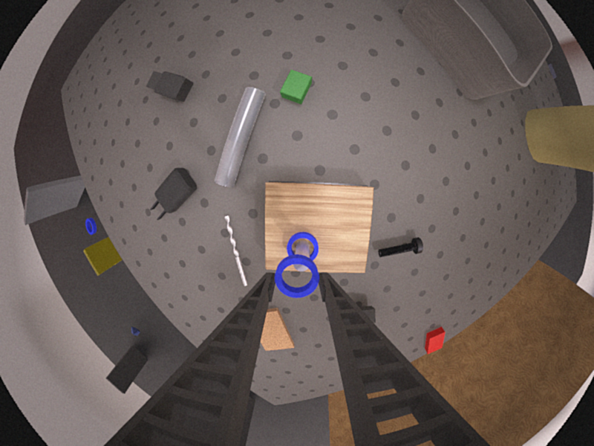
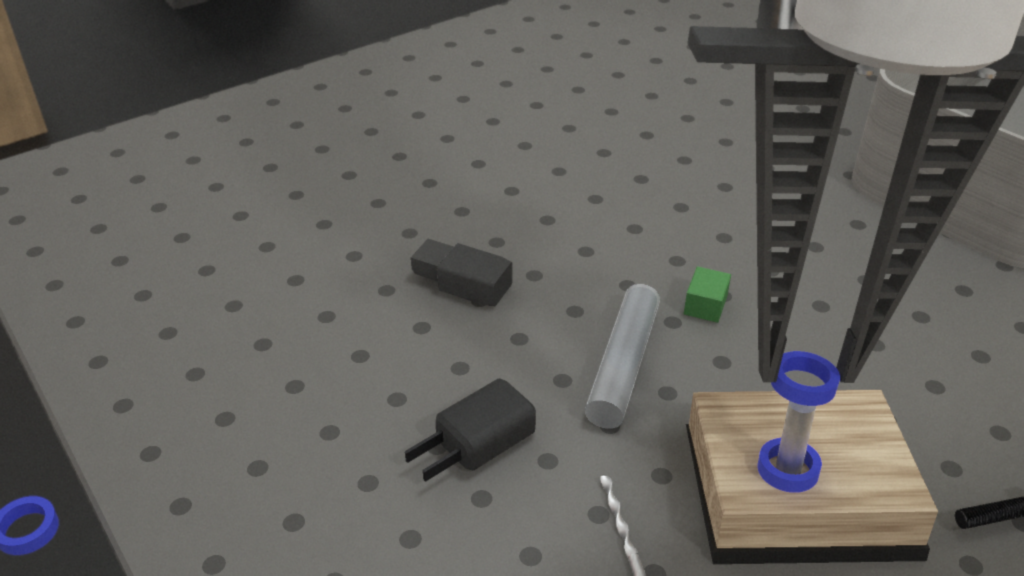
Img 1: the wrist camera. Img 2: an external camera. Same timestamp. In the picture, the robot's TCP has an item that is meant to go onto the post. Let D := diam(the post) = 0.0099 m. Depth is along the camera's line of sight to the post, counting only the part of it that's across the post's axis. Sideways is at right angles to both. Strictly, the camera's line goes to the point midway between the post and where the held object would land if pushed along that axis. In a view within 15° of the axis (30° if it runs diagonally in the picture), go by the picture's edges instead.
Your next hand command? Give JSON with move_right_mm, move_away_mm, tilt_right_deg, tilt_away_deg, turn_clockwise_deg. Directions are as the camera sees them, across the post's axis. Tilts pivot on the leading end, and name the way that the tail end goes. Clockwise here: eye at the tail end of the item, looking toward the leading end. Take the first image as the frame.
{"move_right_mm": 2.0, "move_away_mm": -1.9, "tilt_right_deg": -3, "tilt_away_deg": 1, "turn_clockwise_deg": 0}
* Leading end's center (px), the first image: (297, 273)
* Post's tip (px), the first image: (301, 263)
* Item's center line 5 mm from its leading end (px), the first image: (297, 277)
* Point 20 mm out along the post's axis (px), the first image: (300, 278)
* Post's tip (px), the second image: (802, 404)
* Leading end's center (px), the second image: (802, 385)
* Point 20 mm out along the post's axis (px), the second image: (811, 362)
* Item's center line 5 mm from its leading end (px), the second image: (805, 374)
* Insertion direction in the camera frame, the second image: [0.00, 0.81, 0.58]
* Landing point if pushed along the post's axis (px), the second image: (798, 407)
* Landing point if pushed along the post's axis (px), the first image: (297, 266)
